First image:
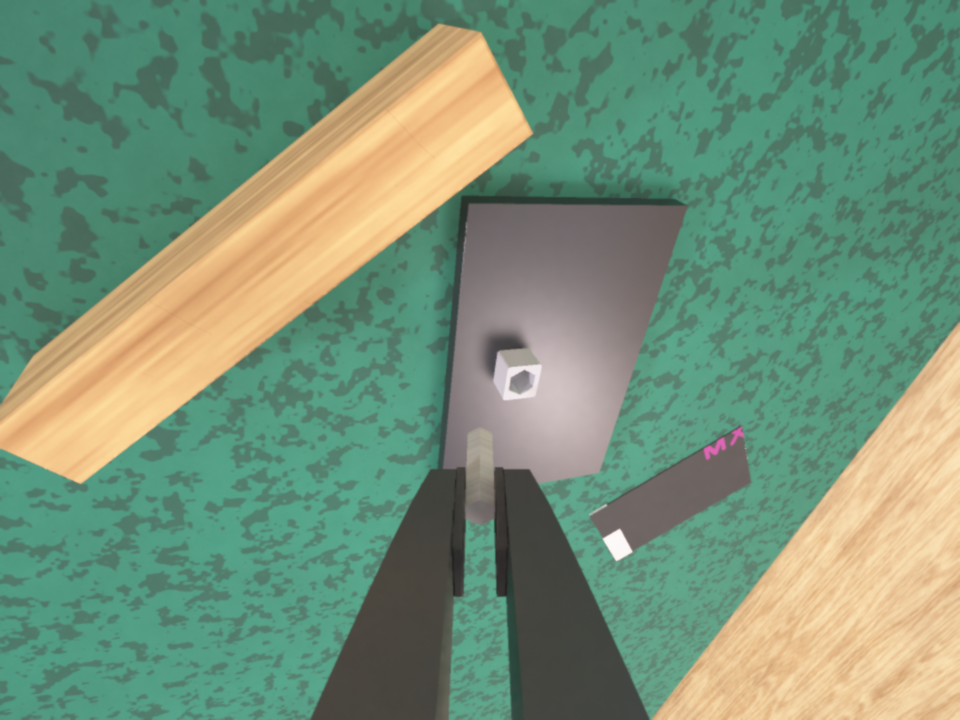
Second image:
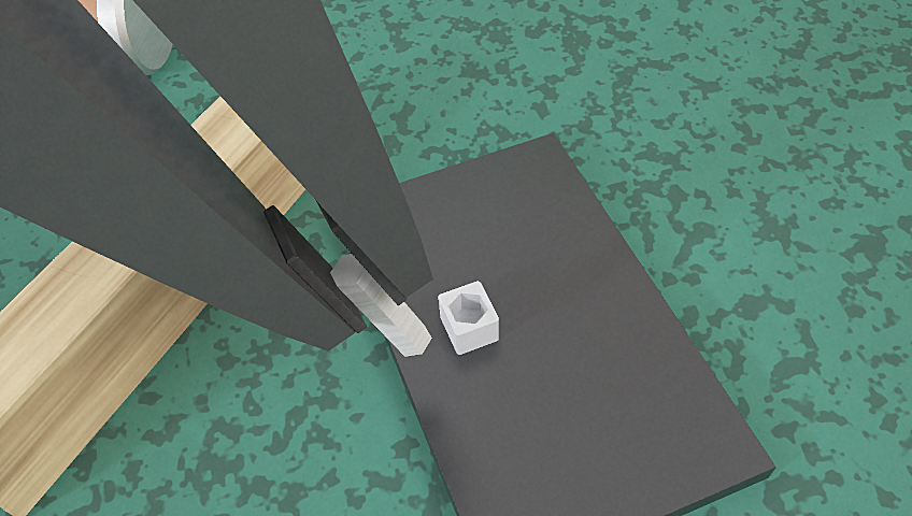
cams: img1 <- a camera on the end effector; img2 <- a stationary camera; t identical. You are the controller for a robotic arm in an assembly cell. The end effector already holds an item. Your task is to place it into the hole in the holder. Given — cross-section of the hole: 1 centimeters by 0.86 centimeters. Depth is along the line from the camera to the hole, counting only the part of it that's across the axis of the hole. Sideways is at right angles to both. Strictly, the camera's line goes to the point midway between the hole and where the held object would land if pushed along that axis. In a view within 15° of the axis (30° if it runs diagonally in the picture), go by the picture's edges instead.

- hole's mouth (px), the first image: [522, 382]
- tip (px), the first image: [480, 438]
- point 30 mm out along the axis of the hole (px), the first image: [562, 446]
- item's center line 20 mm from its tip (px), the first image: [480, 482]
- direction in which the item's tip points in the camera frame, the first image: [0.00, -0.46, 0.89]
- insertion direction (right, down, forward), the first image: [-0.31, -0.55, 0.77]
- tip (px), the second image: [414, 340]
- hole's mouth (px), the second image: [468, 307]
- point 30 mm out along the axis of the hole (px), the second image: [463, 235]
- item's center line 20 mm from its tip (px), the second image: [375, 297]
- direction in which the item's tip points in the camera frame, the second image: [0.38, 0.53, 0.76]
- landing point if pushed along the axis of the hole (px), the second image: [418, 365]
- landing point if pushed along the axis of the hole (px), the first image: [468, 414]

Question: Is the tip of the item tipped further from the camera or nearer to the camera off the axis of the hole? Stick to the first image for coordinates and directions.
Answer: further

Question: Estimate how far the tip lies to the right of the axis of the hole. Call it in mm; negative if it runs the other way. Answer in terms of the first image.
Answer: -20.1

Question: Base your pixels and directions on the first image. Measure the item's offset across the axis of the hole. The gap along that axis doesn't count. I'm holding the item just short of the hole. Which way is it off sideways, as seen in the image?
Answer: Left.

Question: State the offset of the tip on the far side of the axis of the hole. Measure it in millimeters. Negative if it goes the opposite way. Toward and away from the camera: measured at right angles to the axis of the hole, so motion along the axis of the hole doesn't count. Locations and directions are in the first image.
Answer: +1.0

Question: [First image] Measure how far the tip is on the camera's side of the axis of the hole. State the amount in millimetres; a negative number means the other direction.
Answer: -1.0

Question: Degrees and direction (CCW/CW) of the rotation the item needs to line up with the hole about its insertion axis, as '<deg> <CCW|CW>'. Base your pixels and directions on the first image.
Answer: 5 CW

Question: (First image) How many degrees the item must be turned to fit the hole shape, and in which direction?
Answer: 5° clockwise
